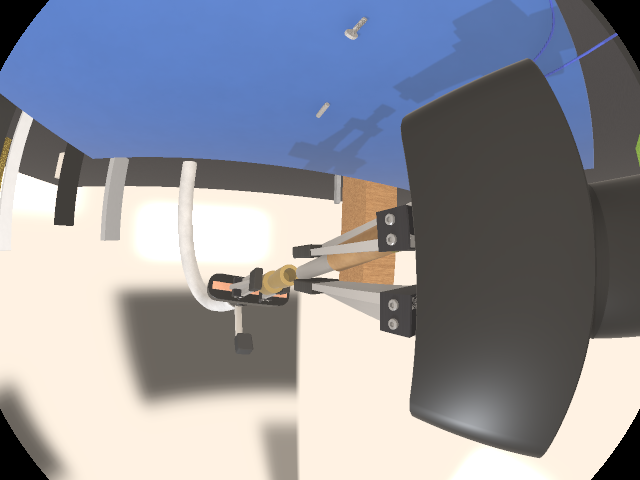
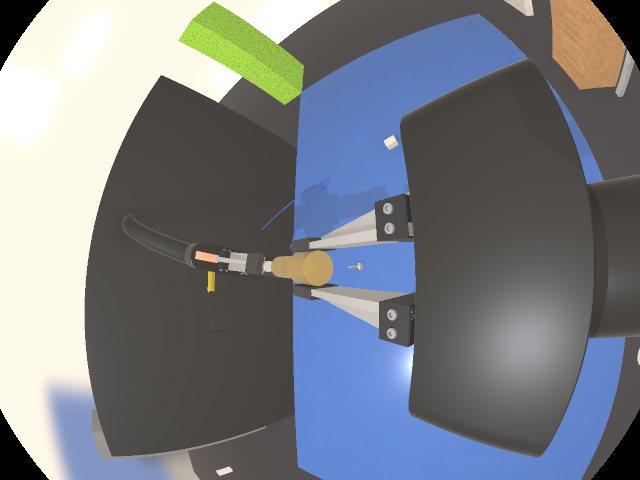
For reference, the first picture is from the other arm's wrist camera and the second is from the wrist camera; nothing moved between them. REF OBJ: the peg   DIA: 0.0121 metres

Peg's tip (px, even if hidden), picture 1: (302, 273)
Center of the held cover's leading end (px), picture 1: (290, 274)
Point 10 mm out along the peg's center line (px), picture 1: (297, 275)
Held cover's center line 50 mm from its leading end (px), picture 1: (272, 282)
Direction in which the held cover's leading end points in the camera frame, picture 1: [0.50, -0.30, -0.81]
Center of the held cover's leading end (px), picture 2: (280, 266)
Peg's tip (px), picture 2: (269, 266)
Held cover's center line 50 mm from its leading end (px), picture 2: (304, 267)
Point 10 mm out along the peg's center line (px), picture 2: (272, 266)
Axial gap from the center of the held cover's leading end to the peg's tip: 25.5 mm
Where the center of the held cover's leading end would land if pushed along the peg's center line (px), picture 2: (271, 266)
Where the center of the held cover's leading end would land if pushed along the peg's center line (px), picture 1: (302, 269)
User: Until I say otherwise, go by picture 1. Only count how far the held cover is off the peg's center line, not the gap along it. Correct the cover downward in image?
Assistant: Yes
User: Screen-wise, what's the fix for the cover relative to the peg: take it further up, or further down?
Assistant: Take it further down on the screen.
